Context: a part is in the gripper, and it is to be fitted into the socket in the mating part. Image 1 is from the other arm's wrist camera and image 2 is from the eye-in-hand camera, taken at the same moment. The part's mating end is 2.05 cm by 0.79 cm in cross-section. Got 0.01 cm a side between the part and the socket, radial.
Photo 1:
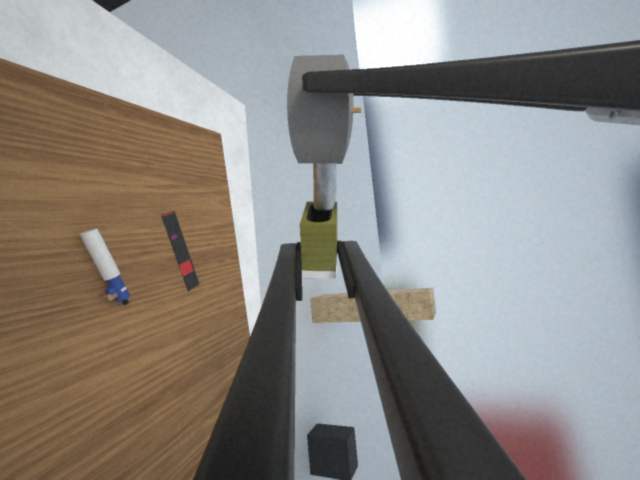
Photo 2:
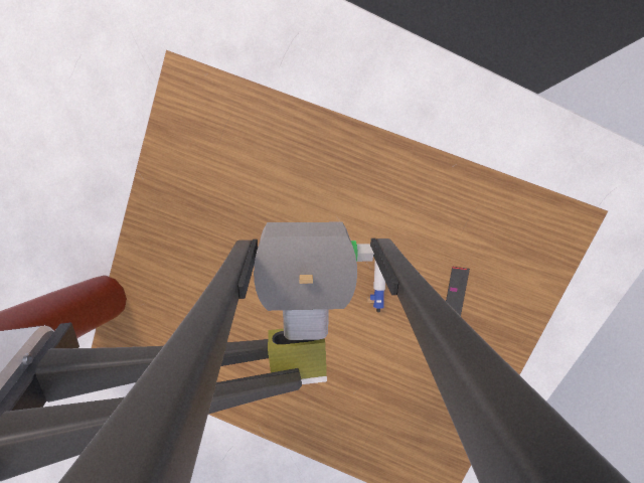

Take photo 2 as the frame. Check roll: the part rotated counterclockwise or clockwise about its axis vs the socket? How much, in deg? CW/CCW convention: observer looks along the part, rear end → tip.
3° clockwise
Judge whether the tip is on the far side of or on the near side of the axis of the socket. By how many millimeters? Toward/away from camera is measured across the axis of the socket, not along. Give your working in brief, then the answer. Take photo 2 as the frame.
Photo 2: tip at (305, 334), socket at (296, 336)
Photo 1: tip at (325, 203), socket at (320, 211)
Let g be the gap along the axis, d the offset away from photo 2's camera, and s the offset to the right in photo 2
s ≈ 4.7 mm
In photo 2 it looks 0.3 mm out along the axis: 0.78 g + 0.63 d - 0.01 s = 0.3
In photo 1 it looks 2.4 mm across the axis (right is positive): -1.0 d + 0.09 s = 2.4
Solving: g = 2.0 mm, d = -2.0 mm
Answer: 2.0 mm to the near side
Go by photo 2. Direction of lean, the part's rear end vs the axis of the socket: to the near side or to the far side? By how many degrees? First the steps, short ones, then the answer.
If it were straight, the part would be seen about 51° from end-on
It's seen about 51° from end-on
Its rear end leans 51 - 51 = 0°
Answer: 0°
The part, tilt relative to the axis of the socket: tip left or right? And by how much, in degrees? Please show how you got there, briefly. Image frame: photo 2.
Tip at (305, 334)
50 mm back along its center line: (305, 234)
If it were straight, that would be at (299, 234)
The difference has a component of 6.2 px right
At about 2.47 px/mm, that's 6.2 / 2.47 = 2.5 mm
Its rear end leans asin(2.5 / 50) = 3° that way, so its tip points left
Answer: 3° left
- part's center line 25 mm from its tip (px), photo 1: (325, 141)
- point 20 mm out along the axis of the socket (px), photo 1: (318, 162)
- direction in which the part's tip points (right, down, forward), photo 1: [0.01, 0.92, 0.38]
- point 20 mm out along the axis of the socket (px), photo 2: (293, 300)
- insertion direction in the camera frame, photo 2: [0.03, 0.92, 0.39]
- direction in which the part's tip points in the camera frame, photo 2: [-0.02, 0.92, 0.40]
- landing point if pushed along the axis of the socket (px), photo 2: (306, 337)
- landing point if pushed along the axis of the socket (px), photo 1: (325, 207)
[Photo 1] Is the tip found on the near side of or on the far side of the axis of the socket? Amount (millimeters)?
4.5 mm to the far side
